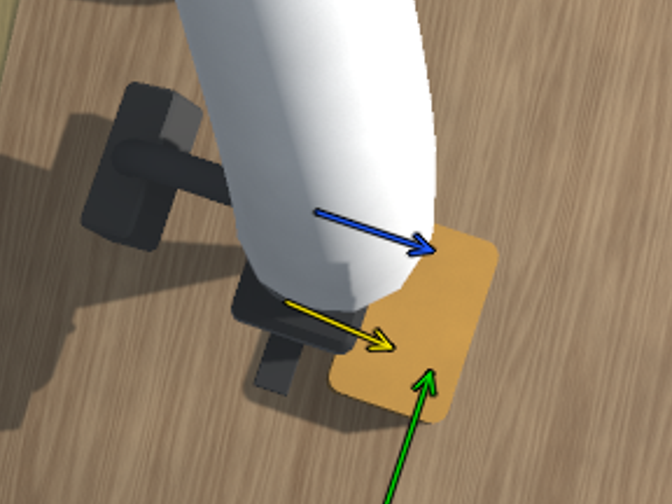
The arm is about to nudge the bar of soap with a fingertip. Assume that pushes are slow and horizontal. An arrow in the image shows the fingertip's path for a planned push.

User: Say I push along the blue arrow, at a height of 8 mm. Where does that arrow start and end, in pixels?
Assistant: From [317, 212] to [431, 250]

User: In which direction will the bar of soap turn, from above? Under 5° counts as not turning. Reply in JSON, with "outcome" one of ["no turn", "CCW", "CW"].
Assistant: {"outcome": "CW"}
